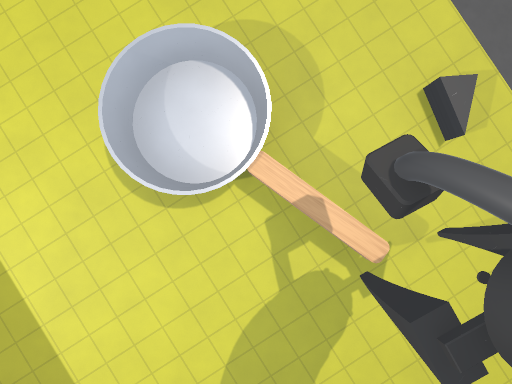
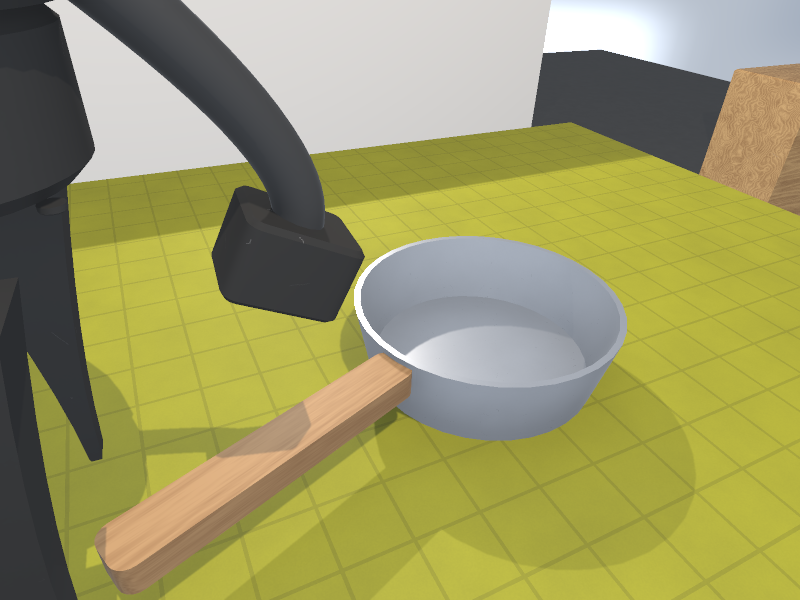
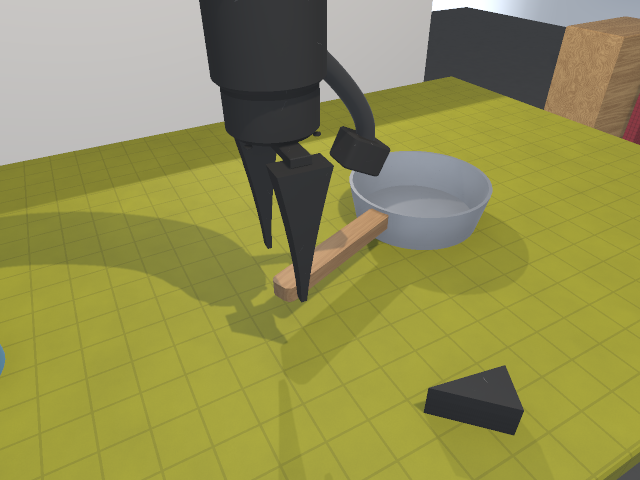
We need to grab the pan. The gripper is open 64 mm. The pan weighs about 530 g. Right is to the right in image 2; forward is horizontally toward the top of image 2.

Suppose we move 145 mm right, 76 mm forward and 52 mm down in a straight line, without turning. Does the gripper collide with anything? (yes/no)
yes
